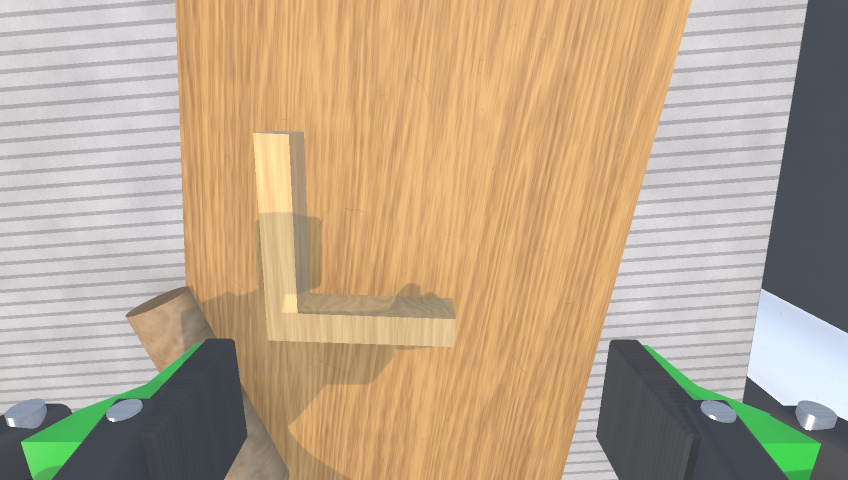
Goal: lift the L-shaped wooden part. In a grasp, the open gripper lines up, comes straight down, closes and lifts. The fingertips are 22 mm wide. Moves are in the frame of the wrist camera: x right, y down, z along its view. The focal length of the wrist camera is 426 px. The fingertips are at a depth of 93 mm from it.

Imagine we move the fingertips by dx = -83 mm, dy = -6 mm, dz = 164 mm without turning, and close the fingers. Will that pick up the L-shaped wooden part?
Yes.

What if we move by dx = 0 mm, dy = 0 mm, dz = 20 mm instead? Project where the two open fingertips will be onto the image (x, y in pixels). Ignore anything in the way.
[274, 362] and [569, 363]

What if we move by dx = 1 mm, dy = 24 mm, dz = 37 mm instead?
[296, 427] and [554, 427]

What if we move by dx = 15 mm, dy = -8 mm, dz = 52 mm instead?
[352, 312] and [582, 313]

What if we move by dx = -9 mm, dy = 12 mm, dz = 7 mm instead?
[215, 429] and [549, 430]

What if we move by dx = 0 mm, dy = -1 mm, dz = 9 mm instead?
[257, 374] and [586, 374]

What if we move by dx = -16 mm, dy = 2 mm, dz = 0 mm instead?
[167, 399] and [527, 400]

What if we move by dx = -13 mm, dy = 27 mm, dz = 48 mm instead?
[264, 420] and [501, 421]
